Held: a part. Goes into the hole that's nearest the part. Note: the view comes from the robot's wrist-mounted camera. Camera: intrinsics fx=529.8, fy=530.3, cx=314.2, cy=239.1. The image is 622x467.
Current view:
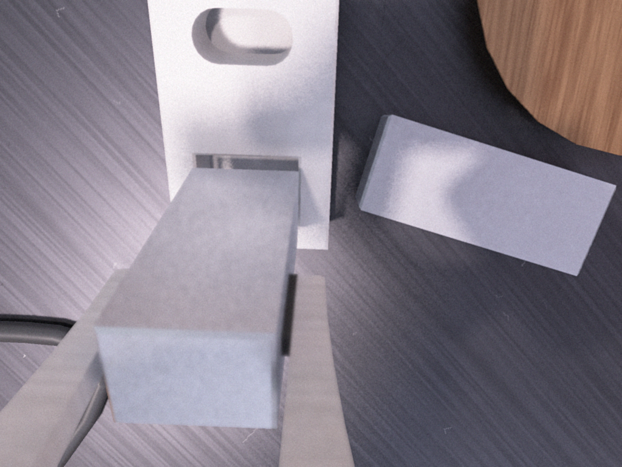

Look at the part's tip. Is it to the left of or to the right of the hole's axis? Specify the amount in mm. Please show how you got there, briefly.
Leading end at [247, 203], hole at [247, 192]
Gap along the axis ≈ 5.2 mm
Pushed straight in, it lands at [250, 195]
Its miss has a component of 2.9 px right
Scale that way ≈ 3.96 px/mm
Offset = 2.9 / 3.96 = 0.7 mm
Answer: right, 0.7 mm
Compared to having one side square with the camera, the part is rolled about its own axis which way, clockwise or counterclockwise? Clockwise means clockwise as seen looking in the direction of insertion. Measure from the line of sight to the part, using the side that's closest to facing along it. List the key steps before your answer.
Across its leading end, its midline runs from [199, 202] to [295, 205]
Square to the camera, that would run from [200, 188] to [292, 218]
So it's rolled about 18° counterclockwise
Answer: counterclockwise
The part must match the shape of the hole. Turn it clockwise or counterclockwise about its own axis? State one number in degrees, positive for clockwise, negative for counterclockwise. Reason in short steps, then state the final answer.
Across its leading end, its midline runs from [199, 202] to [295, 205]
Matched to the hole, that would run from [199, 202] to [295, 205]
So it's rolled about 0°
Answer: 0
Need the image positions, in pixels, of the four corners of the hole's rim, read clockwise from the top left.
[194, 155], [298, 159], [297, 226], [200, 223]
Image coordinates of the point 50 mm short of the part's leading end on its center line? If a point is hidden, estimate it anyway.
[205, 332]
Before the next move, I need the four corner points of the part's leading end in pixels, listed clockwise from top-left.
[196, 169], [295, 173], [295, 235], [201, 232]
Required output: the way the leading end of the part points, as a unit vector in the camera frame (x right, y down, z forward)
[0.03, -0.48, 0.88]
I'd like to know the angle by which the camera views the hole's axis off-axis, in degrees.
25 degrees
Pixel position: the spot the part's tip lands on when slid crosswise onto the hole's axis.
[244, 200]
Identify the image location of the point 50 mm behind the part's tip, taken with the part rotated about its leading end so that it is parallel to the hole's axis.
[205, 332]
